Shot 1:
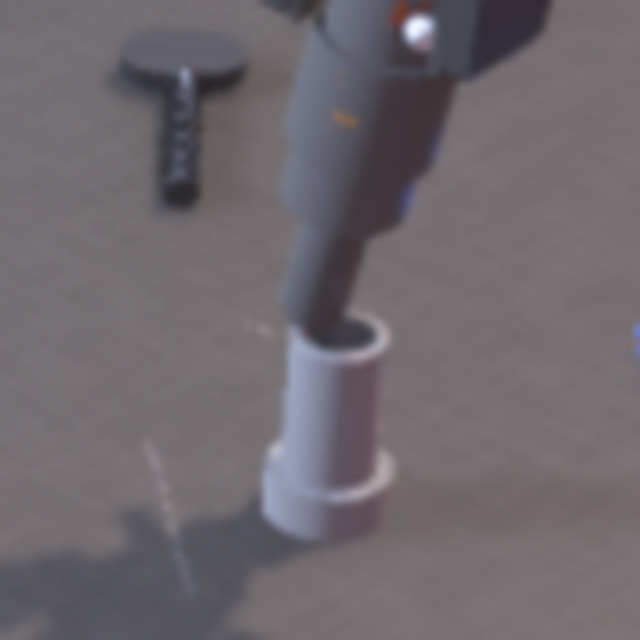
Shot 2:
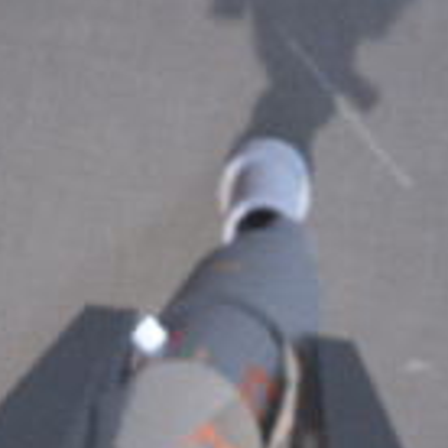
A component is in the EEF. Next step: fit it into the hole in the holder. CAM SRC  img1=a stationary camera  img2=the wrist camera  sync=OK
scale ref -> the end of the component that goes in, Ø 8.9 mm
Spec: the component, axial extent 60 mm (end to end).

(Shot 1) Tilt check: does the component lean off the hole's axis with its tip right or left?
Left
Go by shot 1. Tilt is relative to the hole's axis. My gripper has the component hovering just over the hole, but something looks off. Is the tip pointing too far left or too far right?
Too far left.
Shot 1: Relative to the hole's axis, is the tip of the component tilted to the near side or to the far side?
Far side
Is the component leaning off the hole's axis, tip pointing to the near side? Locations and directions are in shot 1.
No
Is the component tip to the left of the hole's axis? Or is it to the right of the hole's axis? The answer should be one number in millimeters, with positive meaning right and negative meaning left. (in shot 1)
-4.0
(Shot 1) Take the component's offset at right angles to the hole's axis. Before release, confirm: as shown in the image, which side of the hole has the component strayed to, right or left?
Left
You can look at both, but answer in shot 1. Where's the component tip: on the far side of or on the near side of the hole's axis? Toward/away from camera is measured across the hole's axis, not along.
Far side
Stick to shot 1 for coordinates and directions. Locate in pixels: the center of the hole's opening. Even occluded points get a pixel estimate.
[340, 333]
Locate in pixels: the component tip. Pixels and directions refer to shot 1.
[310, 316]
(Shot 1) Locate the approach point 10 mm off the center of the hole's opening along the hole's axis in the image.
[346, 266]
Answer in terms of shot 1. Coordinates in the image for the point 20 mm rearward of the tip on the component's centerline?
[344, 195]
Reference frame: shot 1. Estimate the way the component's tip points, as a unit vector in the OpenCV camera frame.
[-0.07, 0.73, 0.68]
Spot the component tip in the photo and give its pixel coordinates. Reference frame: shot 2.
[289, 240]
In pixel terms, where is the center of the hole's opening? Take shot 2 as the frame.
[261, 236]
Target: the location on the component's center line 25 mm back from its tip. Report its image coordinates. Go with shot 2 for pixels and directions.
[256, 303]
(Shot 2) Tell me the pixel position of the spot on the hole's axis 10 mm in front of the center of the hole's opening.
[259, 261]
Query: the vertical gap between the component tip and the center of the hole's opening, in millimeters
0.8
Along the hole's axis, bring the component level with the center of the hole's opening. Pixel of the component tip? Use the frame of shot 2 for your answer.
[289, 238]
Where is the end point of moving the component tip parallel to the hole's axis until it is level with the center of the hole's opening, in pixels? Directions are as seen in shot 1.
[310, 321]
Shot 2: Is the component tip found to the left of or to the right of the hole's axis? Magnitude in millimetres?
4.6 mm right
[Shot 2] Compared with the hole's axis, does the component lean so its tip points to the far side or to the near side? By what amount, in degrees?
1 degree to the far side
